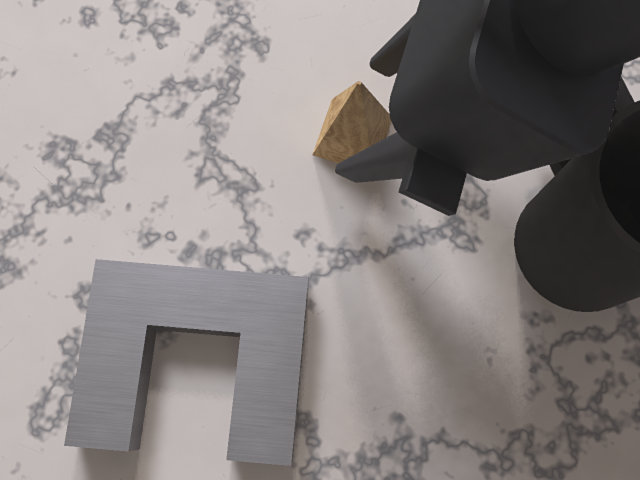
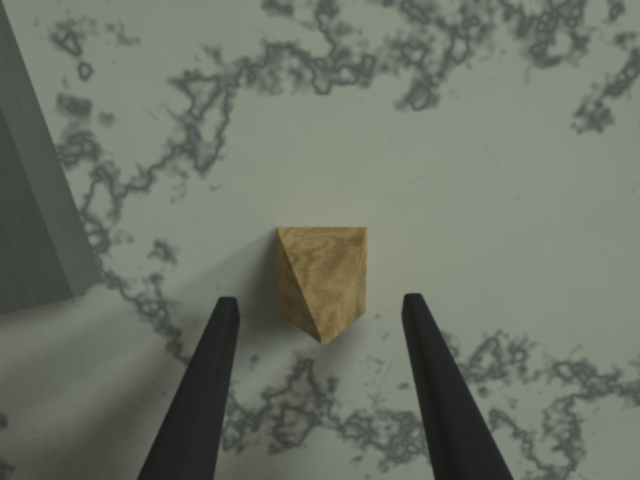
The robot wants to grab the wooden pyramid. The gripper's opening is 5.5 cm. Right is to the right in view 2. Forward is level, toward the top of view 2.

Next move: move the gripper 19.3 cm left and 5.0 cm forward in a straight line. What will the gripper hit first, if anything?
The wooden pyramid
